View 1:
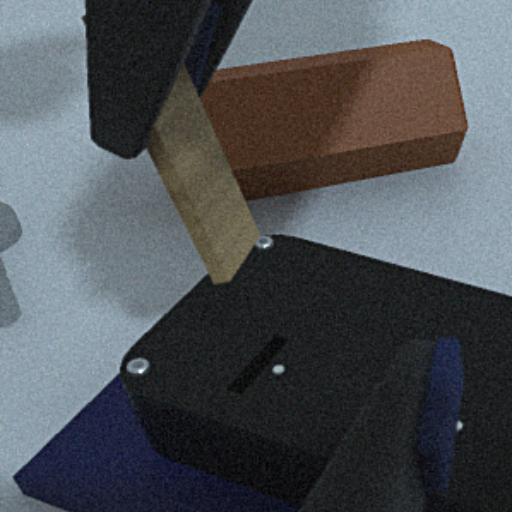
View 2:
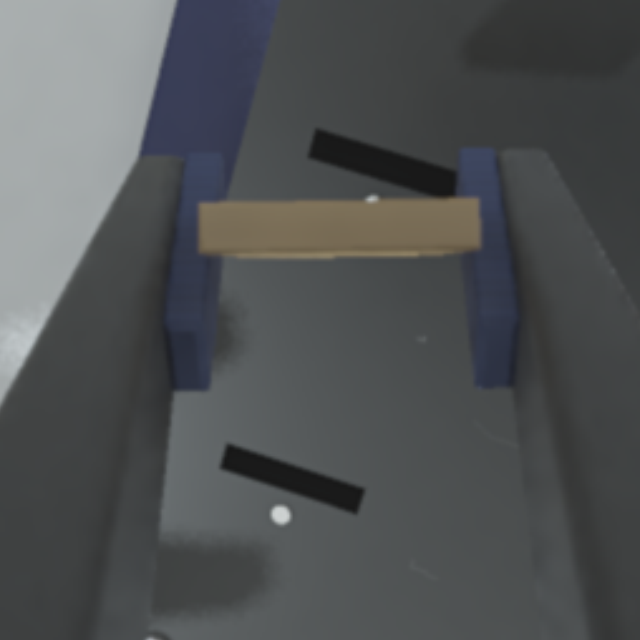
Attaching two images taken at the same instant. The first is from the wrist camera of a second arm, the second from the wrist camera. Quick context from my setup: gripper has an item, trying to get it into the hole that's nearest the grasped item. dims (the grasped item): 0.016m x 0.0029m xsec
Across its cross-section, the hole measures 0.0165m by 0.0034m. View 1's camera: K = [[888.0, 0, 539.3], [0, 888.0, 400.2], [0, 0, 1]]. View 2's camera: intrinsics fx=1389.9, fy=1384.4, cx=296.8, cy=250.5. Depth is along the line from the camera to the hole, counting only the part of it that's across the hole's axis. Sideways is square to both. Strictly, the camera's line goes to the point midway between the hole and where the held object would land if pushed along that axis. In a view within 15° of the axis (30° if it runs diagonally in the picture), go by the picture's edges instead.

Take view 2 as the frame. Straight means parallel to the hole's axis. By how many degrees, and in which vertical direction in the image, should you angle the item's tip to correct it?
14° up

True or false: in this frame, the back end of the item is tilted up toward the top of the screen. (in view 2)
True

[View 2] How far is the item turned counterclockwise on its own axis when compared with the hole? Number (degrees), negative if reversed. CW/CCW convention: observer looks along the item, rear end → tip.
18

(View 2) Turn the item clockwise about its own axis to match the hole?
yes

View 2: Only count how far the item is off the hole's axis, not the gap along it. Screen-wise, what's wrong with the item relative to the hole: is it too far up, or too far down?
It's too far down on the screen.

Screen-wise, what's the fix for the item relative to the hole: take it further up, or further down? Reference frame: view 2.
Take it further up on the screen.
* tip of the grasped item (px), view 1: (238, 259)
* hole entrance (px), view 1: (258, 363)
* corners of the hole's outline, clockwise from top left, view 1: (274, 335), (289, 339), (241, 394), (225, 389)
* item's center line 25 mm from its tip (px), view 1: (172, 119)
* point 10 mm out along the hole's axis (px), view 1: (247, 325)
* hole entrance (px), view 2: (385, 165)
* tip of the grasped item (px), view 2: (343, 239)
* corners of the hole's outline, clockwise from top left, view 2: (315, 127), (466, 173), (456, 204), (306, 158)
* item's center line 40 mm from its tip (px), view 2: (339, 227)
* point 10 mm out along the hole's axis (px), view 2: (373, 183)
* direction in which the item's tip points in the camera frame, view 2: [0.04, 0.01, 1.00]
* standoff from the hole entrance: 25.8 mm
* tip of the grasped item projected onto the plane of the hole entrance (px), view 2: (379, 184)
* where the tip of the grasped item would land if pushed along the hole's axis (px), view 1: (267, 367)
